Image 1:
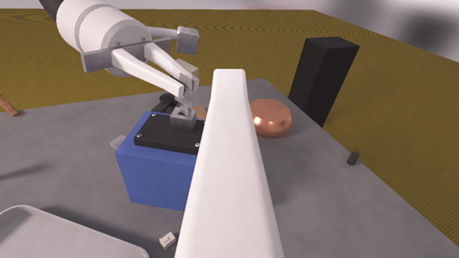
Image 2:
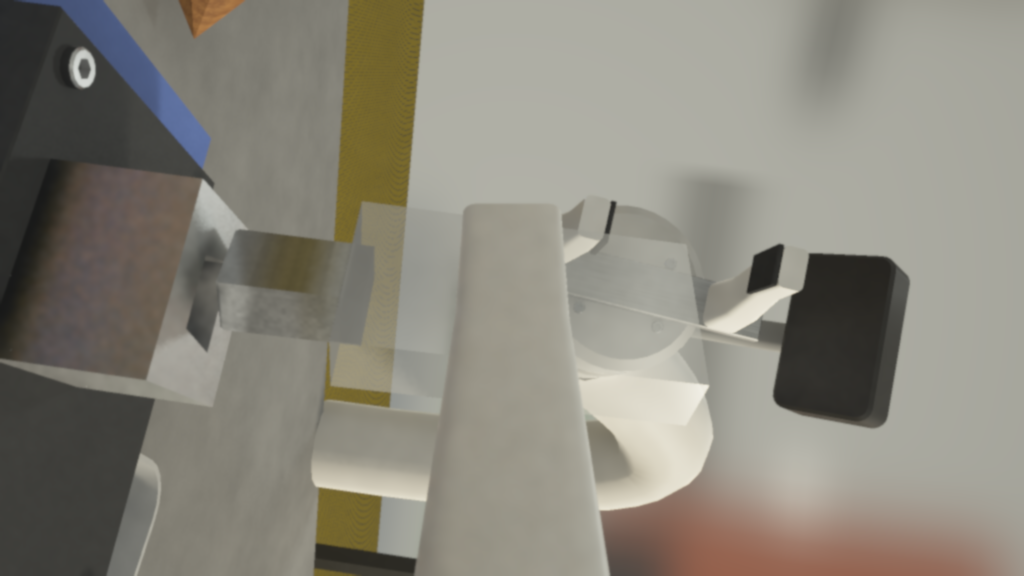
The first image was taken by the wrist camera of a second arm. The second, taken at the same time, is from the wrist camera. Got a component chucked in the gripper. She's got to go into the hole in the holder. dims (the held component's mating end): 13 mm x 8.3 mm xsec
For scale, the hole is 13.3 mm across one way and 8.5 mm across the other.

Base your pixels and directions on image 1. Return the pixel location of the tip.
(186, 112)

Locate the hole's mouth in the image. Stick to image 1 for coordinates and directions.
(183, 113)

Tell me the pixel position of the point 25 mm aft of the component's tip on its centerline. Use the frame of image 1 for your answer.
(185, 96)

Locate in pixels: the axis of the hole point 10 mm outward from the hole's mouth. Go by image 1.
(182, 106)

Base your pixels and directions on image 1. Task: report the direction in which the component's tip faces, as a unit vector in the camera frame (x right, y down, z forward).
[-0.12, 0.67, 0.73]

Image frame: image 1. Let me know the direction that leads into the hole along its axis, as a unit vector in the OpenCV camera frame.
[-0.09, 0.77, 0.63]

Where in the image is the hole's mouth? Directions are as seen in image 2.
(208, 299)

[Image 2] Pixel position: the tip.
(229, 274)

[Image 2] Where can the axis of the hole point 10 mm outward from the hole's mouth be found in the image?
(278, 309)

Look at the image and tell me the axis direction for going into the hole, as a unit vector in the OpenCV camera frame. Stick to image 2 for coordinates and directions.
[-0.99, -0.14, 0.05]

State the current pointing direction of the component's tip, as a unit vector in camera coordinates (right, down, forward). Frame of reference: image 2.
[-0.99, -0.12, -0.09]

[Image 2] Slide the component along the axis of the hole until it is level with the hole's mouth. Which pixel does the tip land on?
(215, 273)

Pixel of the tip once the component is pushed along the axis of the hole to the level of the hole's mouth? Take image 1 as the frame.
(186, 113)

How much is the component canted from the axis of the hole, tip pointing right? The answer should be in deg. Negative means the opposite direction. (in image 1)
-1

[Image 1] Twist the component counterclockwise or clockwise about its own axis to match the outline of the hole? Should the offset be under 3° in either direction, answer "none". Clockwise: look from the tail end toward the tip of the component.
counterclockwise

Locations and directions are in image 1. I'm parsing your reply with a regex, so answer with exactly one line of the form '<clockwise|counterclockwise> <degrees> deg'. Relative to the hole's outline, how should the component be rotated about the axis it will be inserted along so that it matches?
counterclockwise 26 deg

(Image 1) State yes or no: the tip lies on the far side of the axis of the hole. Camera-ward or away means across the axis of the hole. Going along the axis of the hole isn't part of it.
no

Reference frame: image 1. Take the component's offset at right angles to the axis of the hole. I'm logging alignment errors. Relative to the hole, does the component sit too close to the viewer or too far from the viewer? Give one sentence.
It sits too close to the viewer.

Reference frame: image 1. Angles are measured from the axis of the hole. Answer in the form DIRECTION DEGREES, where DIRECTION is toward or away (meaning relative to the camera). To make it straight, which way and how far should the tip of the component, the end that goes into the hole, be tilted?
toward 8

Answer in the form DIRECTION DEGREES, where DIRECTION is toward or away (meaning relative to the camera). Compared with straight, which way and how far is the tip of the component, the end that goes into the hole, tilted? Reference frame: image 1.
away 8

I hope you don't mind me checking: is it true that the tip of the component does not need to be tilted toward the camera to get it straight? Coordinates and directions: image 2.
Yes

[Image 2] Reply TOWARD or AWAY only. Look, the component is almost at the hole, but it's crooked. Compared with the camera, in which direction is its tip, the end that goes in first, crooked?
TOWARD

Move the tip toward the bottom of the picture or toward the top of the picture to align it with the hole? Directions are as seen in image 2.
down

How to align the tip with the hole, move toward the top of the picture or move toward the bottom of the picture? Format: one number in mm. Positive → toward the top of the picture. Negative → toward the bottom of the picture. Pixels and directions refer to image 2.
-3.8
